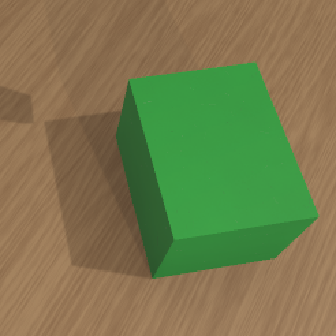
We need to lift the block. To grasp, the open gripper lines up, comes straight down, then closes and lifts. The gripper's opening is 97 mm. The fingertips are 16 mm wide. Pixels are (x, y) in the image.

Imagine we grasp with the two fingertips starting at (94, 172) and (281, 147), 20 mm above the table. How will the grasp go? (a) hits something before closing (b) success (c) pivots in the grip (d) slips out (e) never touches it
b
